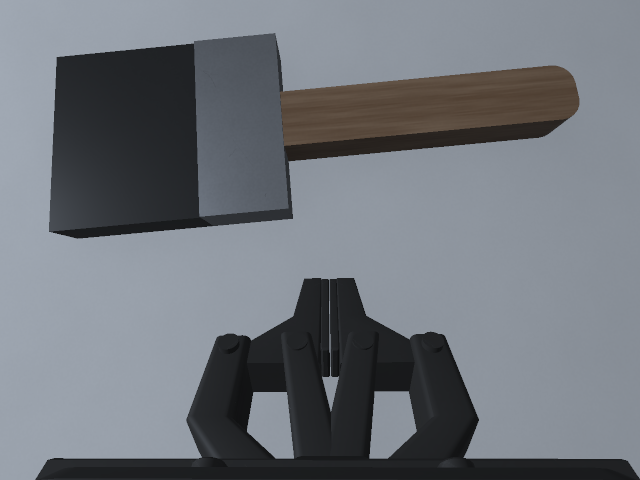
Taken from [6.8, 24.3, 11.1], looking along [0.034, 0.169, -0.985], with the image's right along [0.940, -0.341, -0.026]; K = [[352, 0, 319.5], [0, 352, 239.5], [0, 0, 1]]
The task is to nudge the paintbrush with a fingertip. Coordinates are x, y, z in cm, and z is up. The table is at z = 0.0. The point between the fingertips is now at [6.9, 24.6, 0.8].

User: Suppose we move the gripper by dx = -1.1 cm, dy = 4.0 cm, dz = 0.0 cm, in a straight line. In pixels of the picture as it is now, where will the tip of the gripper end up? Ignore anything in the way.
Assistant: [251, 179]

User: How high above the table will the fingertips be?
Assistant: 0.8 cm

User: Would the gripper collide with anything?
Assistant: Yes
